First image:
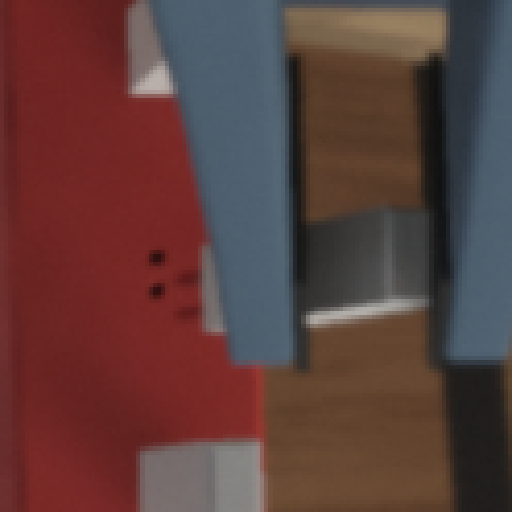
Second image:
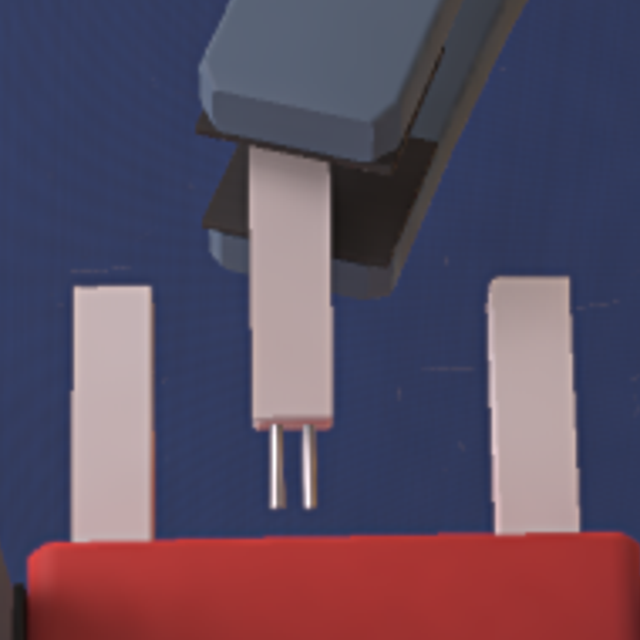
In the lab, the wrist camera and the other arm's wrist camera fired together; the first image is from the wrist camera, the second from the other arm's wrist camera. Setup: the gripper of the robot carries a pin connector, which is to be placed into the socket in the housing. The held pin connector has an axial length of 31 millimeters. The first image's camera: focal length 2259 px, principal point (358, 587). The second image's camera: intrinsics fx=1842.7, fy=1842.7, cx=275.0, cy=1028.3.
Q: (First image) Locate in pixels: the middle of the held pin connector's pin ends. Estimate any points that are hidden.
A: (181, 298)

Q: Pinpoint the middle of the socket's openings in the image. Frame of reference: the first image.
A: (157, 273)

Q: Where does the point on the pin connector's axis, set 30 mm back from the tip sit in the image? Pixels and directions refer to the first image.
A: (407, 255)

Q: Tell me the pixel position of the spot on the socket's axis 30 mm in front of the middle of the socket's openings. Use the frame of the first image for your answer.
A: (250, 224)

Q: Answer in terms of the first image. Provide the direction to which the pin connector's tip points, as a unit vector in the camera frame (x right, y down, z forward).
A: [-0.53, -0.02, 0.84]

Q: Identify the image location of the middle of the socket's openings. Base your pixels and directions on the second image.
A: (325, 578)

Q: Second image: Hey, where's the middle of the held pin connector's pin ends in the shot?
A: (294, 508)

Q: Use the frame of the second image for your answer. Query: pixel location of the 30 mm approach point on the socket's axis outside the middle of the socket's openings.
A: (319, 228)

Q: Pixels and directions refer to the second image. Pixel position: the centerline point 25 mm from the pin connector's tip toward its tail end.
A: (289, 174)

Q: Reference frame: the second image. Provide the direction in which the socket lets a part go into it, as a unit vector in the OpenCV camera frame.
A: [0.01, 0.99, -0.17]

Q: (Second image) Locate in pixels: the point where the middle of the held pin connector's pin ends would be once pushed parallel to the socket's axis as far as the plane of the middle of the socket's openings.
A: (295, 575)

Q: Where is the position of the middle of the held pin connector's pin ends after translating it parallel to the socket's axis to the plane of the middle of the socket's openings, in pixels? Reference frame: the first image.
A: (166, 304)

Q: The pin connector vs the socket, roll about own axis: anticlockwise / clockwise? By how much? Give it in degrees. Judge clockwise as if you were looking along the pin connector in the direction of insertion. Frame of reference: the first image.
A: 0°

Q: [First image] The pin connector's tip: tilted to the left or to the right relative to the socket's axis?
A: left

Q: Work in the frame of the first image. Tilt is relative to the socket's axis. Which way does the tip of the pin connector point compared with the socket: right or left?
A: Left

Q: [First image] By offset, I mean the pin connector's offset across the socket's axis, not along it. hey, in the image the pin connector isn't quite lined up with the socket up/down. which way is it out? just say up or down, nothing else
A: down

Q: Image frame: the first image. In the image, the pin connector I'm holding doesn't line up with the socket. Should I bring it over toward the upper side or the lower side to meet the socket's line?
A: upper

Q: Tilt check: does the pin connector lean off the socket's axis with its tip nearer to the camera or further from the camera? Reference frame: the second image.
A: further

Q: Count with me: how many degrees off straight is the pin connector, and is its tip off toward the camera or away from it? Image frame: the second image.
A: 16 degrees, away from the camera.
